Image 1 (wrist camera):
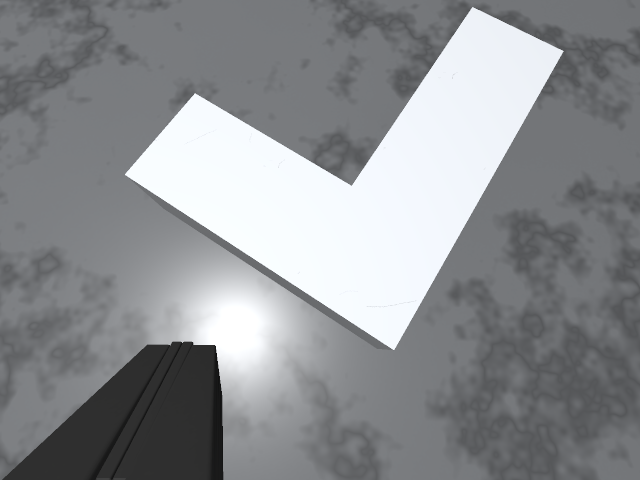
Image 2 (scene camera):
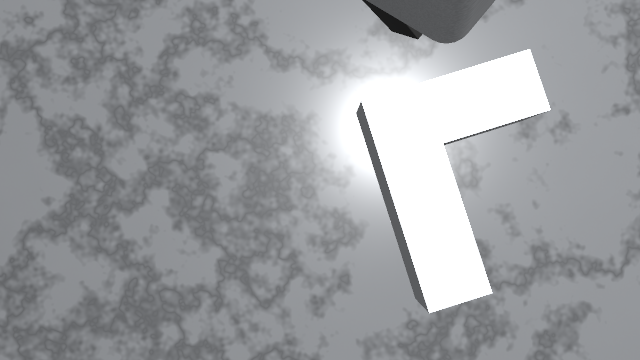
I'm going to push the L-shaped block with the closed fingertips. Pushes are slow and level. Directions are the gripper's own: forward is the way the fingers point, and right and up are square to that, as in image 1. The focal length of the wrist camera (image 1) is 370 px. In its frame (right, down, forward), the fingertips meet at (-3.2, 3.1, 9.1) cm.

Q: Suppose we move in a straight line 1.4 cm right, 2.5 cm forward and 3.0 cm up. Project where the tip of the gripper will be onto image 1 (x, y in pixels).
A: (252, 216)

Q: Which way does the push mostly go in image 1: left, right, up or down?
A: up

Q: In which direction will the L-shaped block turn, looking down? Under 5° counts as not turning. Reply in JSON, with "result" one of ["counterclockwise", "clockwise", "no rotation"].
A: {"result": "clockwise"}
